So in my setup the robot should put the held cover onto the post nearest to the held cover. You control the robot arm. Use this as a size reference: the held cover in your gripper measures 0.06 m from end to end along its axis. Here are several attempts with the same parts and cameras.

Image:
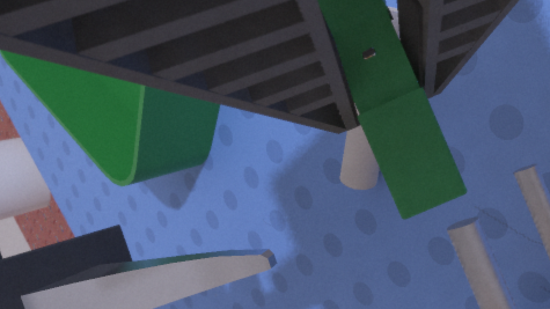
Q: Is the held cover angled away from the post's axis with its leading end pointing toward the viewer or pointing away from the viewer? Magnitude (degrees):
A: away, 1 degree
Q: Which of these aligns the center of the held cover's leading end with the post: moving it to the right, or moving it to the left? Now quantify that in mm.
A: right, 2.4 mm
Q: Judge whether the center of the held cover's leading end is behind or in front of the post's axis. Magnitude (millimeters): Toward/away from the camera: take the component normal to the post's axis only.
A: in front, 3.5 mm
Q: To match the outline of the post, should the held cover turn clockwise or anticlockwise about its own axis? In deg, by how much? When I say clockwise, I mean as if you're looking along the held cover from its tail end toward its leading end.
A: clockwise, 31 degrees
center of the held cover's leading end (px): [435, 202]
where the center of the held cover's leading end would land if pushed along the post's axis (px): [449, 234]

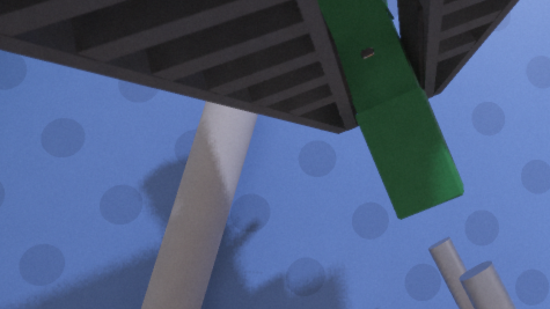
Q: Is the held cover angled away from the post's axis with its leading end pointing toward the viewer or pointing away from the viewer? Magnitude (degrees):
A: away, 2 degrees
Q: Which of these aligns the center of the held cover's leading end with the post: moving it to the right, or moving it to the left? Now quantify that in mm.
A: right, 0.9 mm
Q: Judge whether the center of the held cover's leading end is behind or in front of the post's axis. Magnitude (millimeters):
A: in front, 1.5 mm
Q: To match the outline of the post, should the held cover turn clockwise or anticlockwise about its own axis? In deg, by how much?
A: anticlockwise, 15 degrees
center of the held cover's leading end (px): [433, 202]
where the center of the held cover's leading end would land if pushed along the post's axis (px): [471, 276]

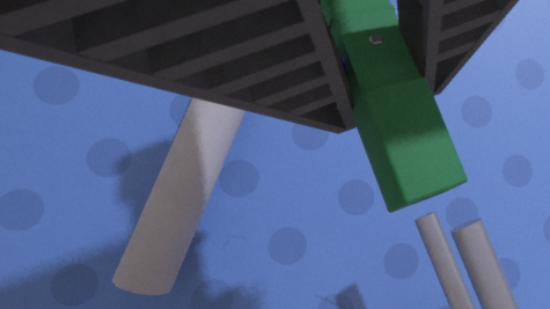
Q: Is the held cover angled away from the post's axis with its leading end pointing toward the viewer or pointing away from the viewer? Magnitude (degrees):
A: toward, 7 degrees
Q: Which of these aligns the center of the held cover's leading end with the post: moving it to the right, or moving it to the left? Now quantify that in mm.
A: right, 3.6 mm
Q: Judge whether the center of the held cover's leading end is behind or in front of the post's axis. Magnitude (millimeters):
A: in front, 9.5 mm
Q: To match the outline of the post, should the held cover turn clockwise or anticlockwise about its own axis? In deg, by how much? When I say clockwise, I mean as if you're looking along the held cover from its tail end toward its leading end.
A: clockwise, 12 degrees
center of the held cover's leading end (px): [427, 197]
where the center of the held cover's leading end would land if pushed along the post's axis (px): [447, 246]

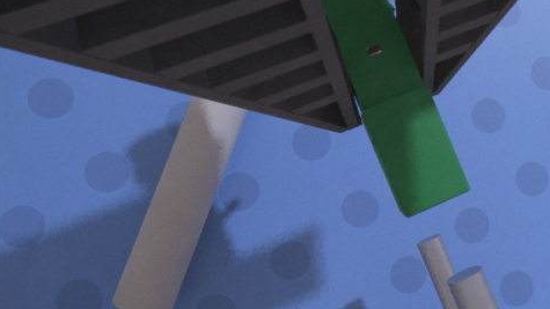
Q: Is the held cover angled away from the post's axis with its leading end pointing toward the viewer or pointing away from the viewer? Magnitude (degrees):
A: 0 degrees
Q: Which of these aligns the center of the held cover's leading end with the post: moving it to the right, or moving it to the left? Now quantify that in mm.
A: 0.0 mm
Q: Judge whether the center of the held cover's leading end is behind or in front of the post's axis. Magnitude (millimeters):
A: 0.0 mm
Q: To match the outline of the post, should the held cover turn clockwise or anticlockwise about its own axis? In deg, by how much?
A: 0 degrees
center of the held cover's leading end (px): [434, 202]
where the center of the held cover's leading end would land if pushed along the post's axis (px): [464, 274]

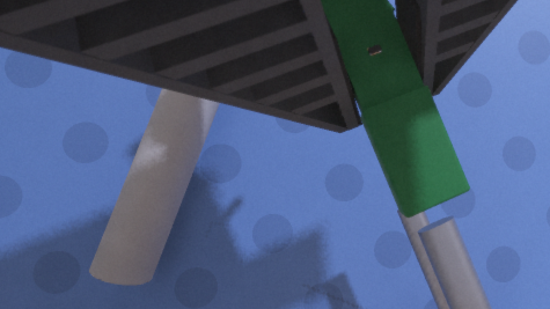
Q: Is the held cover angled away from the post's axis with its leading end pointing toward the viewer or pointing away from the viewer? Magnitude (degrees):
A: 0 degrees
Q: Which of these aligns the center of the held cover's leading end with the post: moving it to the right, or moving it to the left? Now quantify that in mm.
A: left, 1.0 mm
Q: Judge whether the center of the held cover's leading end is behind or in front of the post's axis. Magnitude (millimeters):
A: behind, 1.4 mm
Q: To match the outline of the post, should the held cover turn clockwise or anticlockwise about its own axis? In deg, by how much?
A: clockwise, 1 degree
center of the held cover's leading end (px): [434, 202]
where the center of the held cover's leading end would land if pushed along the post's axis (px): [441, 219]

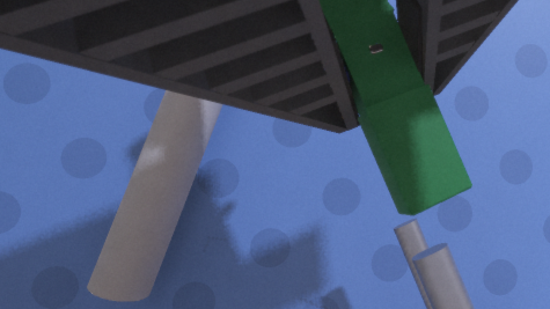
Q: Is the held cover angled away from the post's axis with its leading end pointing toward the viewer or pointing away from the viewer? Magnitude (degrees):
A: toward, 1 degree
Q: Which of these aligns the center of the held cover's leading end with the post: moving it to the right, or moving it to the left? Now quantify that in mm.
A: left, 3.4 mm
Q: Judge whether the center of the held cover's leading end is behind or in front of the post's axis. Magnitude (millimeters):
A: behind, 0.5 mm
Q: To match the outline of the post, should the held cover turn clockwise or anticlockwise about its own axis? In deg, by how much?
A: clockwise, 8 degrees
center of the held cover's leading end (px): [435, 201]
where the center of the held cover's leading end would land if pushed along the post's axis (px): [451, 240]

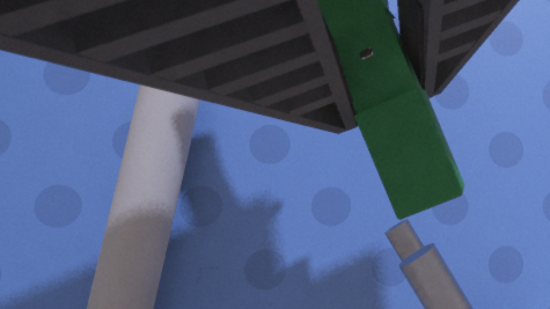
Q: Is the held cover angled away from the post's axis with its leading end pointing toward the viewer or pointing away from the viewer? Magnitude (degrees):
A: 0 degrees
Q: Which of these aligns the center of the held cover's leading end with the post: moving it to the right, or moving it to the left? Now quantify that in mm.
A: left, 5.6 mm
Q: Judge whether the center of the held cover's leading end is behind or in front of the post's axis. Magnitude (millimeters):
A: behind, 4.2 mm
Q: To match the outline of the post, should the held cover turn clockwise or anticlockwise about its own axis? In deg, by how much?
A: anticlockwise, 18 degrees
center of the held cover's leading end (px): [433, 202]
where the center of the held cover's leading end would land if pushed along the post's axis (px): [447, 227]
